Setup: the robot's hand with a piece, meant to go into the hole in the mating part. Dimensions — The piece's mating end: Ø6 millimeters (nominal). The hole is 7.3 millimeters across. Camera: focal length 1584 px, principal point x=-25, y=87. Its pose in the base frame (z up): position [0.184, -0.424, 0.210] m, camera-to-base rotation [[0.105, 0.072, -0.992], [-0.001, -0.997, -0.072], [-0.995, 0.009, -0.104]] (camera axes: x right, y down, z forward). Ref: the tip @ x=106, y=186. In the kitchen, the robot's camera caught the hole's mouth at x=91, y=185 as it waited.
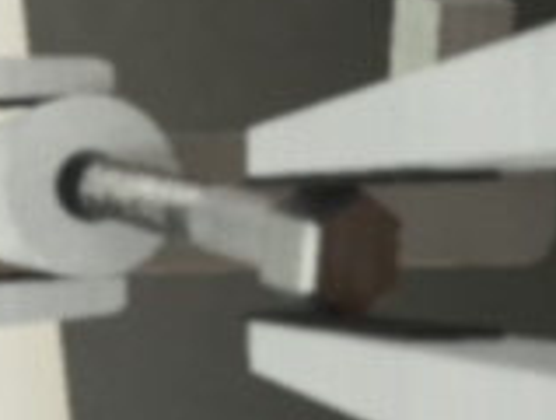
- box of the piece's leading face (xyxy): [80, 157, 131, 215]
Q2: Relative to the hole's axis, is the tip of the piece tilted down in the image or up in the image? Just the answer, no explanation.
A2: up
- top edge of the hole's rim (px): x=91, y=148
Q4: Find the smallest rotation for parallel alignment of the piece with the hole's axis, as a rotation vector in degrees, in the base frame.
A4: [3, -19, 10]
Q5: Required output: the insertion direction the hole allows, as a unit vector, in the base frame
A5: [-0.99, -0.14, 0.03]
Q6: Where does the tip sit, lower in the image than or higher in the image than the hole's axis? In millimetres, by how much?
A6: 0 mm
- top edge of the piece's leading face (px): x=108, y=156
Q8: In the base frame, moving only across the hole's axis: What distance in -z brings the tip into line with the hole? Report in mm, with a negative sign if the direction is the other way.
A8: -1
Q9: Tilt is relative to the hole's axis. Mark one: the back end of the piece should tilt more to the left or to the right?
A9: left
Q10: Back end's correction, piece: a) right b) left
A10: b
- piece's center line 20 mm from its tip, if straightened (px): x=156, y=184
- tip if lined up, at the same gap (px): x=93, y=185
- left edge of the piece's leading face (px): x=80, y=188
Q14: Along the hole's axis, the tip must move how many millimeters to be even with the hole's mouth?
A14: Unclear from nearly end-on: roughly 0 to 13 mm. A side view would help.
